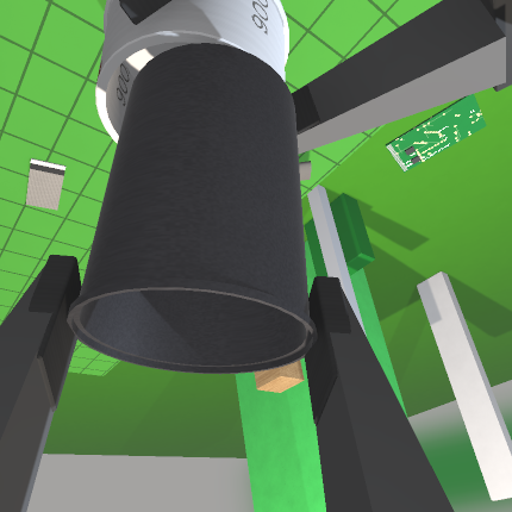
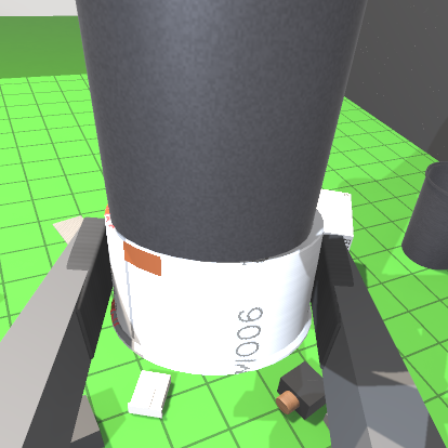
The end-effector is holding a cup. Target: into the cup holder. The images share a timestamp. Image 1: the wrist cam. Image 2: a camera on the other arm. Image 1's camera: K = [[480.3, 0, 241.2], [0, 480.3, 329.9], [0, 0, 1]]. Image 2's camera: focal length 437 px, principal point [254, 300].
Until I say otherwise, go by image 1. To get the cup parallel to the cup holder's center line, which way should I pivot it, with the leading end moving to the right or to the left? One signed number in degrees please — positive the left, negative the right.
+1
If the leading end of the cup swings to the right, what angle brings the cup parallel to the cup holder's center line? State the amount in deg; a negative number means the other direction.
-1
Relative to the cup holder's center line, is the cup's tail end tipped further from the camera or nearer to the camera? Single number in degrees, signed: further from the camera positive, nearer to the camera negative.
0
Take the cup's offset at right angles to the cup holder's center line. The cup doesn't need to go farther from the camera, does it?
Yes, it does.
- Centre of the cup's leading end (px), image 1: [212, 118]
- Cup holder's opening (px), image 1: [191, 118]
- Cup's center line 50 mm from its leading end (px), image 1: [200, 262]
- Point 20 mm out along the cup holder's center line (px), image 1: [187, 170]
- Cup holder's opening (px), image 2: [217, 209]
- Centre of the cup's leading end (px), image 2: [213, 213]
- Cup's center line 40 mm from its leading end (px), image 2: [221, 29]
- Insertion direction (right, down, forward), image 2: [-0.09, 0.82, 0.56]
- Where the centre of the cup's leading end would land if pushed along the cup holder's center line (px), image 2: [213, 220]
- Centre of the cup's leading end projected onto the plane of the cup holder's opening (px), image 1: [213, 113]
